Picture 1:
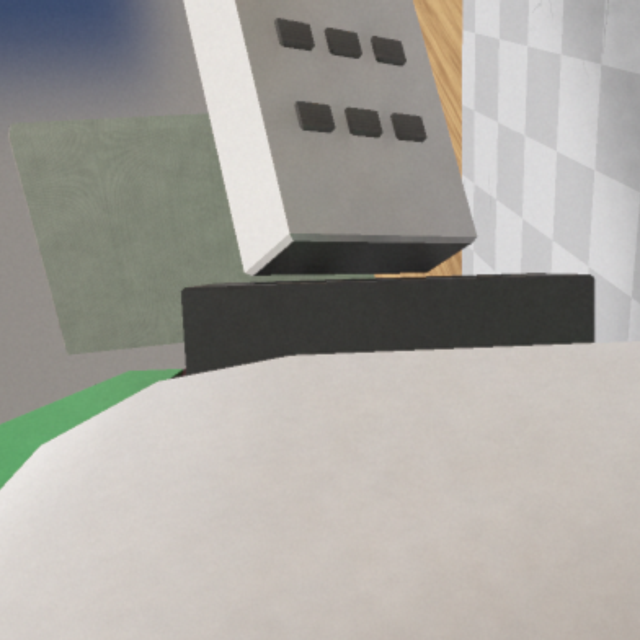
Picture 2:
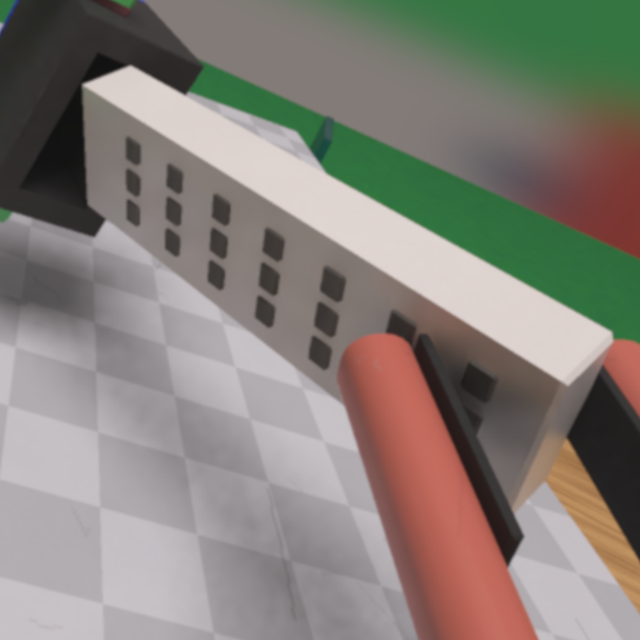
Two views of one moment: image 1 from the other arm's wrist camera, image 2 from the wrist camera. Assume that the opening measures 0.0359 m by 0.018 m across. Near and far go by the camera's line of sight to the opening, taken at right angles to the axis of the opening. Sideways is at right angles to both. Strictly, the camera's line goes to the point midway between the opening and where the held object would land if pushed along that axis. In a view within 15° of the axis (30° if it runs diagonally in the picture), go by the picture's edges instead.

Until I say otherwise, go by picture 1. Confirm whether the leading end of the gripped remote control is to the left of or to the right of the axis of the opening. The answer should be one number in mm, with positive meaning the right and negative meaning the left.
-2.4
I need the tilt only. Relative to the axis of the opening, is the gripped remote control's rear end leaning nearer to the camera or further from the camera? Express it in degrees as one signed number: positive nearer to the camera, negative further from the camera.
-18.3
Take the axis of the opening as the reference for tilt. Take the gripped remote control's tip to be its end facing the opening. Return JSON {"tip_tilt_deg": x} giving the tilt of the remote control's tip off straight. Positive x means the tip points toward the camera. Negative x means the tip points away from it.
{"tip_tilt_deg": 18.3}
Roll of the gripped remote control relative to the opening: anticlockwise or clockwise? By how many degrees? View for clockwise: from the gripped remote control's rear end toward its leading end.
33.0° anticlockwise
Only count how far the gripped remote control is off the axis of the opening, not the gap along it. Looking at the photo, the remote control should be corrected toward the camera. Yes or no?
Yes
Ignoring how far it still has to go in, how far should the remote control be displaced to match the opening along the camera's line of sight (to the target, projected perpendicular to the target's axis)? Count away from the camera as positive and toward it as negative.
-1.7 mm
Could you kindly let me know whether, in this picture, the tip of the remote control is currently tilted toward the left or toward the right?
The tip is tilted toward the right.
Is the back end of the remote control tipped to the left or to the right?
left
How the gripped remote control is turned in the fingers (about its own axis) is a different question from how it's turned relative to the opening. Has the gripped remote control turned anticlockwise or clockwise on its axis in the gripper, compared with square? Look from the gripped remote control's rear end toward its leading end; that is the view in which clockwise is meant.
anticlockwise
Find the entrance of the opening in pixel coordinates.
(384, 279)
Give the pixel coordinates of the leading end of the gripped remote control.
(366, 259)
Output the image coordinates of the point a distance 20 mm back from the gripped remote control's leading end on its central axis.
(333, 126)
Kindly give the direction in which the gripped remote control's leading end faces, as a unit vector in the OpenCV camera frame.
[0.25, 0.95, -0.17]
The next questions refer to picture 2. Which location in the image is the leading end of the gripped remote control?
(106, 136)
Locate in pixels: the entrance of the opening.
(91, 135)
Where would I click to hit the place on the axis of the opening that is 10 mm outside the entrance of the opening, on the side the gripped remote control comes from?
(104, 159)
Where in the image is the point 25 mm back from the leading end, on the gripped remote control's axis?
(184, 188)
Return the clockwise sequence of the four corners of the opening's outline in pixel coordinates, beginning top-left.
(97, 52), (165, 82), (85, 209), (18, 187)
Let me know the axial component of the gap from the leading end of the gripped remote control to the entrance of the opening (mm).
2.8
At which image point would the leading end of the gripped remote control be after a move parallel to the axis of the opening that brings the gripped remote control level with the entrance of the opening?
(103, 129)
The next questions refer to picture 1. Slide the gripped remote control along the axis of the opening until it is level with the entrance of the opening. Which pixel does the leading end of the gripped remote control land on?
(367, 279)
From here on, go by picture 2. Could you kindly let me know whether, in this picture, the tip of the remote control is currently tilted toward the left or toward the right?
The tip is tilted toward the left.
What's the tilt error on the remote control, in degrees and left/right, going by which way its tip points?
19.2° left
